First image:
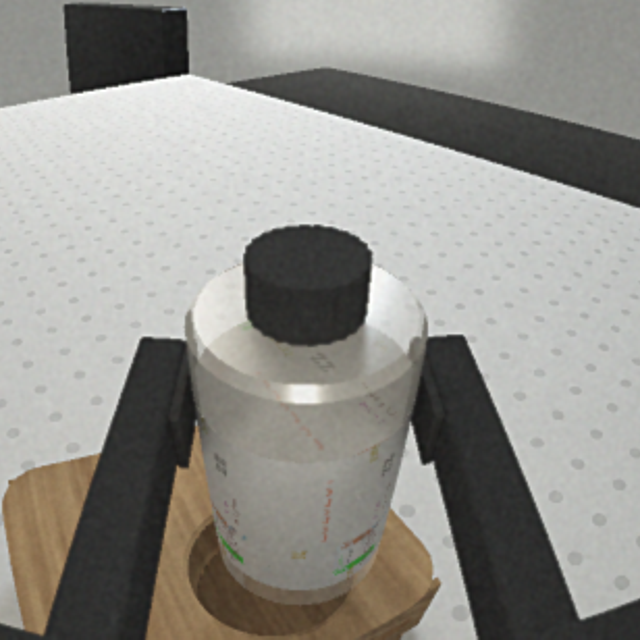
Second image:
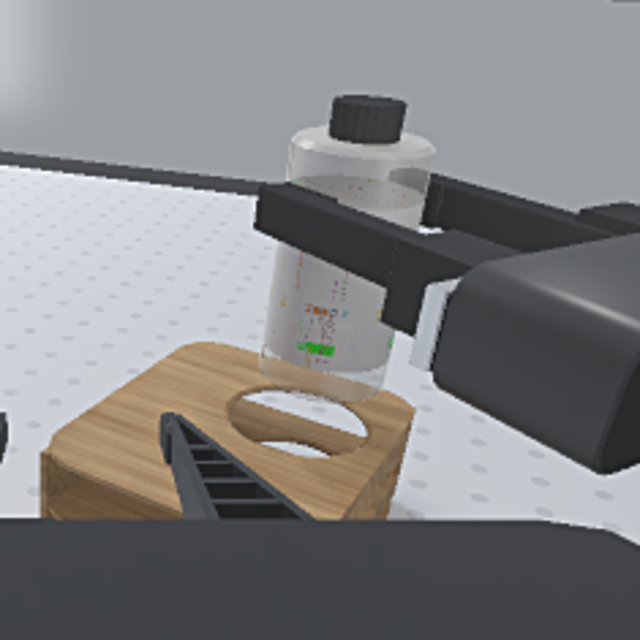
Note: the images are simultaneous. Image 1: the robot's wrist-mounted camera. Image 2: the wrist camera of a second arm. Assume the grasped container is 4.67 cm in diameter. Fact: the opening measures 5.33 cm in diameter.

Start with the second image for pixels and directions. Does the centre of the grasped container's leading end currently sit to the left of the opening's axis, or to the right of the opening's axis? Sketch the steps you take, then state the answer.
Bottom at (319, 377), opening at (297, 418)
Gap along the axis ≈ 16.2 mm
Pushed straight in, it lands at (313, 413)
Its miss has a component of 15.1 px to the right
Scale that way ≈ 2.63 px/mm
Offset = 15.1 / 2.63 = 5.7 mm
Final answer: Right
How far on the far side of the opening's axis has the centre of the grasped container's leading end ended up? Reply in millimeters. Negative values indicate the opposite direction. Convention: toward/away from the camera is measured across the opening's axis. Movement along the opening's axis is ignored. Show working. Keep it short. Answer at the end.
The second image: bottom at (319, 377), opening at (297, 418)
The first image: bottom at (298, 540), opening at (271, 563)
Let g be the gap along the axis, d the offset away from the second image's camera, and s the offset to the right in the second image
s ≈ 5.8 mm
In the second image it looks 17.2 mm out along the axis: 0.88 g + 0.48 d = 17.2
In the first image it looks 8.5 mm across the axis (right is positive): 0.75 d + 0.67 s = 8.5
Solving: g = 16.2 mm, d = 6.2 mm
Final answer: 6.2
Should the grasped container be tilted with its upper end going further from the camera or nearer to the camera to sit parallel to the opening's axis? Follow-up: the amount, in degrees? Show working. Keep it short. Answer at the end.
If it were straight, the grasped container would be seen about 64° from end-on
It's seen about 64° from end-on
Its upper end leans 64 - 64 = 0°
Final answer: 0°
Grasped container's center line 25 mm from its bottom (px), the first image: (300, 498)
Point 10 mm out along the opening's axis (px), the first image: (270, 550)
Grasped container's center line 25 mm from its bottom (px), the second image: (330, 317)
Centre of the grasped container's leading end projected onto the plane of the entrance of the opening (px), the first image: (297, 562)
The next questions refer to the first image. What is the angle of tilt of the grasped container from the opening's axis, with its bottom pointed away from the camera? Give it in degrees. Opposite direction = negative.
0
